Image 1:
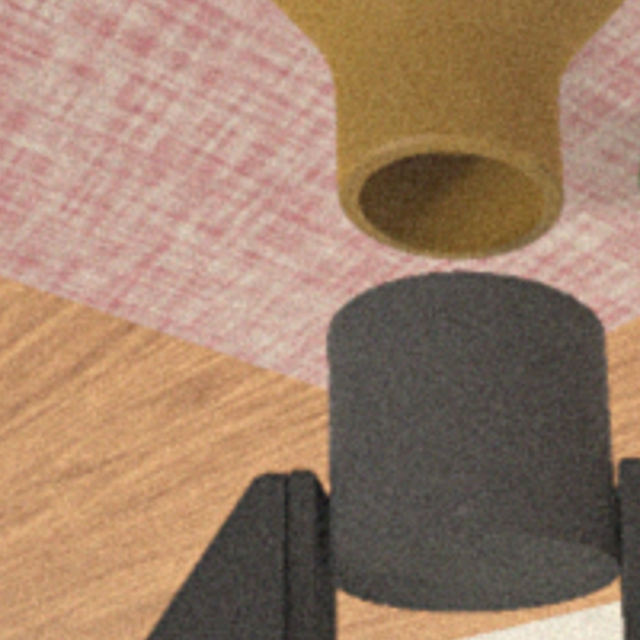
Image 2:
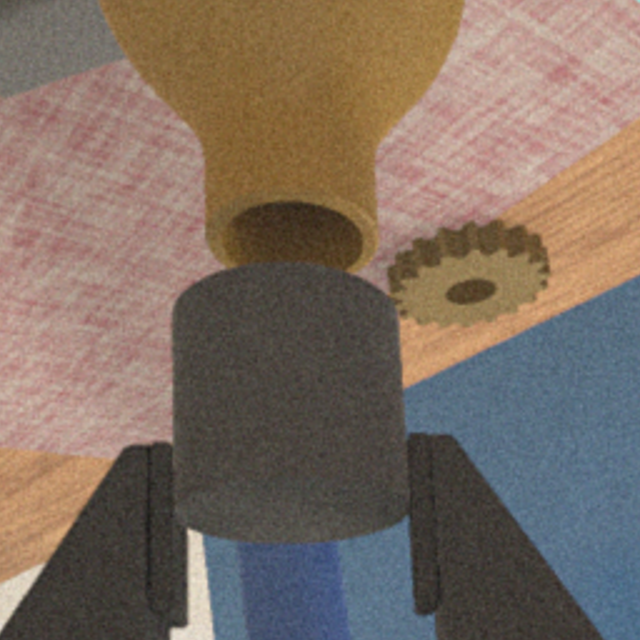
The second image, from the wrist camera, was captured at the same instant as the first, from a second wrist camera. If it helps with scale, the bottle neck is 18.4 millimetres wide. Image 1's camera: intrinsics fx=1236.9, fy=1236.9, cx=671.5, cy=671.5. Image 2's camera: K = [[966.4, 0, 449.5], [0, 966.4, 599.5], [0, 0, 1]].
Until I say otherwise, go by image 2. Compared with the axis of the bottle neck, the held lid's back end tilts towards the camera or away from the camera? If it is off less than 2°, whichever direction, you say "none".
none
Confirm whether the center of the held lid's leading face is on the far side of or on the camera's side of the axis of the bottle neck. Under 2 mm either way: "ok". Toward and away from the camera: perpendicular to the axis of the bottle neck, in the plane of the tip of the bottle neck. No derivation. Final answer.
camera's side
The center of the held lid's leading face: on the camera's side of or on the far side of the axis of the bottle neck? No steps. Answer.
camera's side
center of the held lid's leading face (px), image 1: (469,339)
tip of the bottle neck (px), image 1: (452,205)
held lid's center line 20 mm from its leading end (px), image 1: (477,571)
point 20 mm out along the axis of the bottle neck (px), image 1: (461,436)
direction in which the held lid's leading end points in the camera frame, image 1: [-0.07, -0.98, 0.19]
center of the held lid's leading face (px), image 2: (287,320)
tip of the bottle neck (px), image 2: (293,244)
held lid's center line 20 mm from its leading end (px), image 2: (294,508)
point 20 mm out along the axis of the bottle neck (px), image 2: (299,418)
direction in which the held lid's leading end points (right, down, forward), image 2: [-0.07, -0.98, 0.19]
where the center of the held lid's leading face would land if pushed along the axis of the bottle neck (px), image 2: (284,228)
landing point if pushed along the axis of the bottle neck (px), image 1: (464,224)
